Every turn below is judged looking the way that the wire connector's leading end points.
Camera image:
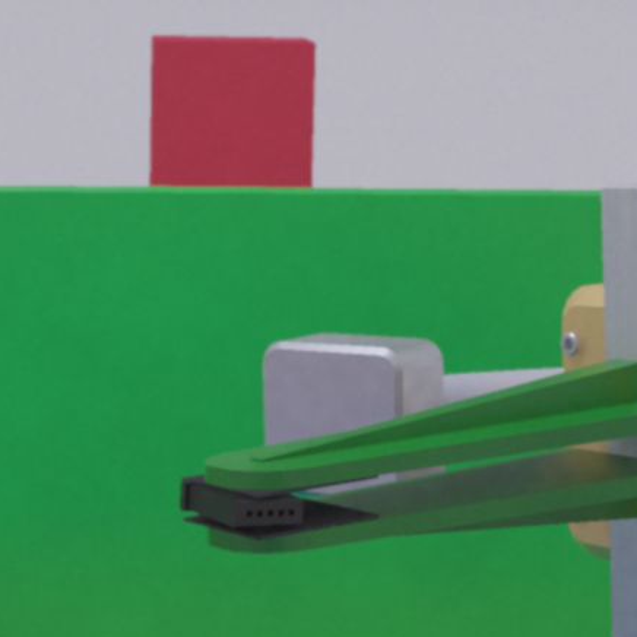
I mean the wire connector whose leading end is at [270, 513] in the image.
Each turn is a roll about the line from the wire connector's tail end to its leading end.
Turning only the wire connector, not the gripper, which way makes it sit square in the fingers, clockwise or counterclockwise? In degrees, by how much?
Clockwise, 5°
